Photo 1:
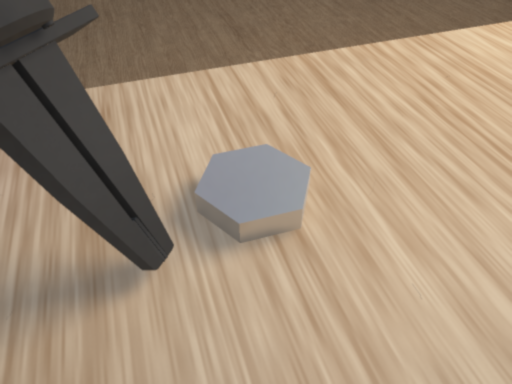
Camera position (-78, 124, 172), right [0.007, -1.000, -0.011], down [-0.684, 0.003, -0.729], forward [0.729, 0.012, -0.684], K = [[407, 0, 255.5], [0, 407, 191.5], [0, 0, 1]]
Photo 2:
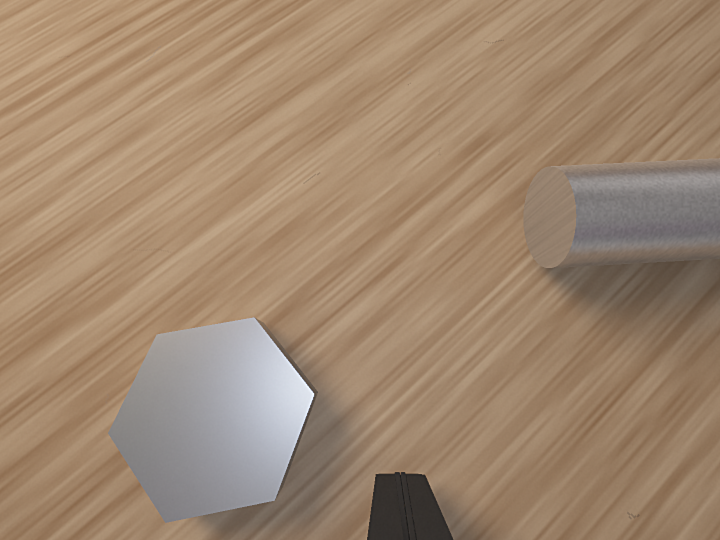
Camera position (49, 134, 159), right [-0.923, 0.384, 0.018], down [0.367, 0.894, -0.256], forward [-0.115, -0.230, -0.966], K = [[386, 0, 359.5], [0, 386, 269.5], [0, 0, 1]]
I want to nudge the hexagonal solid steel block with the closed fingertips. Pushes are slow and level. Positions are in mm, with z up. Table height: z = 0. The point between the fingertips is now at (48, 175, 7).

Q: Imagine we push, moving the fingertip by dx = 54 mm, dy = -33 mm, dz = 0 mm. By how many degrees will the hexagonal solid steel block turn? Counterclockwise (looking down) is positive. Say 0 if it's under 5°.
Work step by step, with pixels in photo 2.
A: The push goes from (399, 482) to (224, 452).
In photo 2, it goes mostly left.
The center of mass is at (220, 411).
The push's line passes below the center of mass.
Pushing left, below the center of mass, turns it clockwise.
Answer: -26

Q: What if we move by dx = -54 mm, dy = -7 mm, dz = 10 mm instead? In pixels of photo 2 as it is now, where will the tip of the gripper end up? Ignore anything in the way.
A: (533, 403)

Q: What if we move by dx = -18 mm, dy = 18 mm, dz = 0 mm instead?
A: (467, 513)

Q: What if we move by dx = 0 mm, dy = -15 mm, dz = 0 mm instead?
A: (382, 440)
